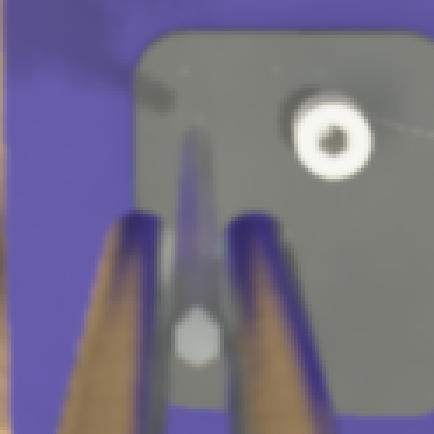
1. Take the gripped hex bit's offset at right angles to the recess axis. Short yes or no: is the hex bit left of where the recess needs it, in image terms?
Yes
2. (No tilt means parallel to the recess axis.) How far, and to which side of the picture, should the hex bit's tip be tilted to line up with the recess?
4° to the right
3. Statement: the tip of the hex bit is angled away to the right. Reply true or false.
false
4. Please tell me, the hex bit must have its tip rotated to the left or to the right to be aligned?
To the right.
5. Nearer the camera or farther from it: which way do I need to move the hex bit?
Farther from it.
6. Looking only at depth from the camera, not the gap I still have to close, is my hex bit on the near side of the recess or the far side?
It's on the near side.
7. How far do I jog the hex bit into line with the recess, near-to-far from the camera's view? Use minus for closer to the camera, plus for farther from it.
+3.7 mm
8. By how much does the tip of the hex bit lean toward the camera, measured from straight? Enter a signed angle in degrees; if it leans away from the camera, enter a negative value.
-3°
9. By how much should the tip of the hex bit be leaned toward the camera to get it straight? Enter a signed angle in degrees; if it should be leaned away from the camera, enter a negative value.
3°
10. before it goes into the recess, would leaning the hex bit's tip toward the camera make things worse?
no
